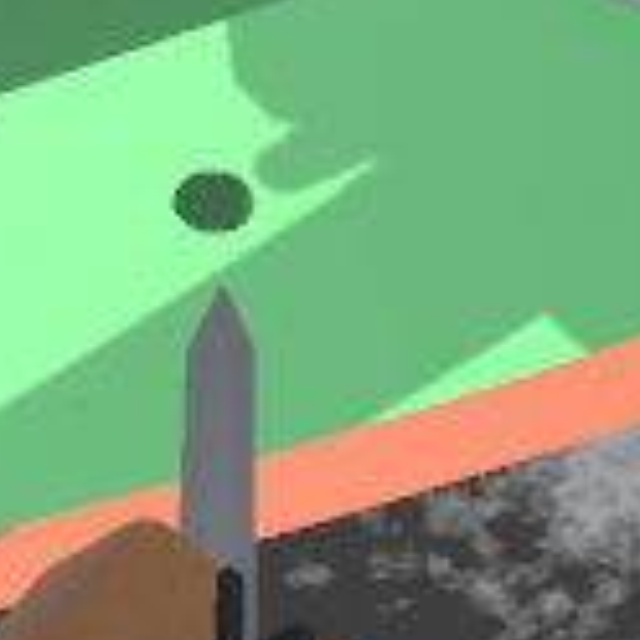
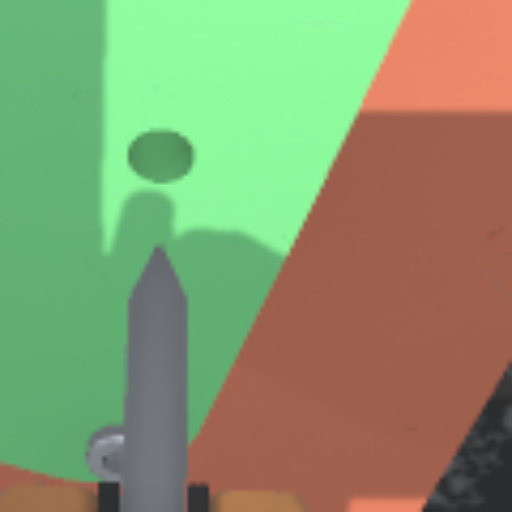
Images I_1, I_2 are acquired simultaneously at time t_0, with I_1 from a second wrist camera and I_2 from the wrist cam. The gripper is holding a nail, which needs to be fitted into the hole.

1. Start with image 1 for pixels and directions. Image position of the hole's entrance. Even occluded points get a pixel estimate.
(213, 202)
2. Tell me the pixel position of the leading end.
(222, 291)
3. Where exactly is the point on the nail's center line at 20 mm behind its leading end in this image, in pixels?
(217, 517)
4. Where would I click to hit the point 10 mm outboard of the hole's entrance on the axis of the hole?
(210, 298)
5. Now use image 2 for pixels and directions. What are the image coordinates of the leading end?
(159, 247)
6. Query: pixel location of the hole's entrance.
(161, 156)
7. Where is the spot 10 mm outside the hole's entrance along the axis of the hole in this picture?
(158, 236)
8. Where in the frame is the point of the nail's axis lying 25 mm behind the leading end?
(153, 490)
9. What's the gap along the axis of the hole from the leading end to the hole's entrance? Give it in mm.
10.1 mm
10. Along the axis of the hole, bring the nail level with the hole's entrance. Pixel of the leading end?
(161, 166)
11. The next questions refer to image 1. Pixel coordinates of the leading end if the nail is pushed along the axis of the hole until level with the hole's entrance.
(224, 194)
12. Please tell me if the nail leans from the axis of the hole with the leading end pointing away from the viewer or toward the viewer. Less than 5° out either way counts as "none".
none
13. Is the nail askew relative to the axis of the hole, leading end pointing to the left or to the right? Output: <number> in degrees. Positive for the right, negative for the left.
0
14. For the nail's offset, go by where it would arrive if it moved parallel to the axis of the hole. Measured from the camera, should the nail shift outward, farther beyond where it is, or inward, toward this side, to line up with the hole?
Outward
